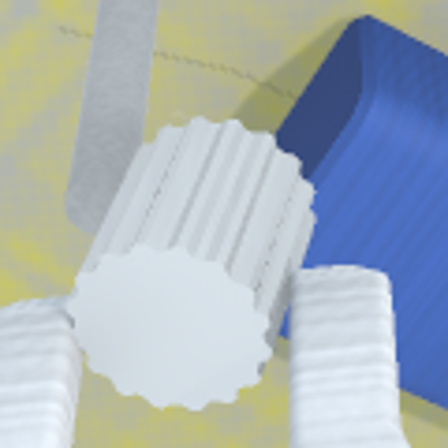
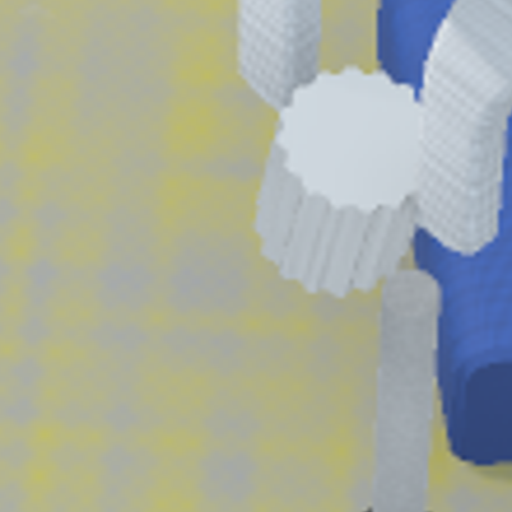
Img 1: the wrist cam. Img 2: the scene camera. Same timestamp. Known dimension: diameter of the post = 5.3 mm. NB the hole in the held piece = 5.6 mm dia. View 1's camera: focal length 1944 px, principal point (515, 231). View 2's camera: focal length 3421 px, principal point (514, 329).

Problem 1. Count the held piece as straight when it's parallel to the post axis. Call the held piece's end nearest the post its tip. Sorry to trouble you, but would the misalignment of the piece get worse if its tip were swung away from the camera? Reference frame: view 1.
No
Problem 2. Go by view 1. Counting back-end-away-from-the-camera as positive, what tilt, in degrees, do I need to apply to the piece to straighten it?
-2 degrees
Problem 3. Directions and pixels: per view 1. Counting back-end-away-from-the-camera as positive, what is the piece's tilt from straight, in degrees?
2 degrees
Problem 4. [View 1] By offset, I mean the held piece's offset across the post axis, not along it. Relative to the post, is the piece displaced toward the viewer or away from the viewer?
Toward the viewer
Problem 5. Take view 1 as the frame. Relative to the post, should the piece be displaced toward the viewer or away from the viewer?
Away from the viewer
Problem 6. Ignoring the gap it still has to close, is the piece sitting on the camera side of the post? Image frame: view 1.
Yes
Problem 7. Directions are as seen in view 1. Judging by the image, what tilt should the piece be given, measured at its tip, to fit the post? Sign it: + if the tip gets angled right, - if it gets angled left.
-11°
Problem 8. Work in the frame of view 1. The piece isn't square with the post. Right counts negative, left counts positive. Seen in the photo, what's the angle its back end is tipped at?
11°
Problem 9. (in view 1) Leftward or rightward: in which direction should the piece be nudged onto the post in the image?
Leftward
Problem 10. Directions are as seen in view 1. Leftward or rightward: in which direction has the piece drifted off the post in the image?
Rightward
